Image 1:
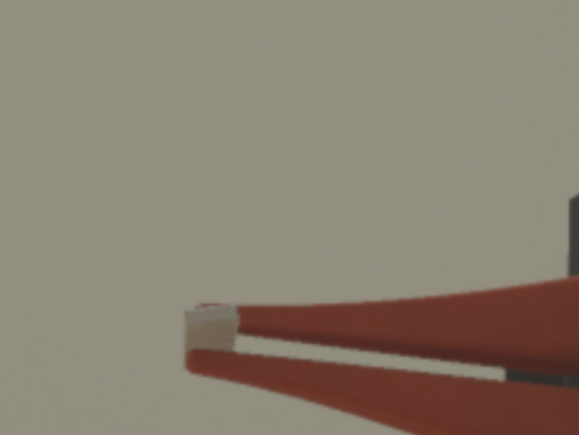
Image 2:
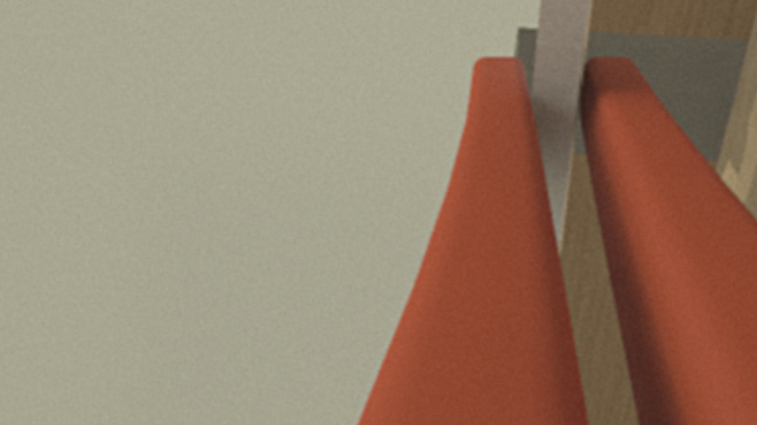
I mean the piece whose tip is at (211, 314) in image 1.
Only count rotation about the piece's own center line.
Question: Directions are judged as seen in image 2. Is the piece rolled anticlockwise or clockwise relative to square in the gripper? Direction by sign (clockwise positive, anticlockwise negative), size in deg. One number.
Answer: 11

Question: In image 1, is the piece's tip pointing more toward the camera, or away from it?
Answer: toward

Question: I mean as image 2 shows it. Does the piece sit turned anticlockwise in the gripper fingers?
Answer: no

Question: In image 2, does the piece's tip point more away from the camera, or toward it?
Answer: away
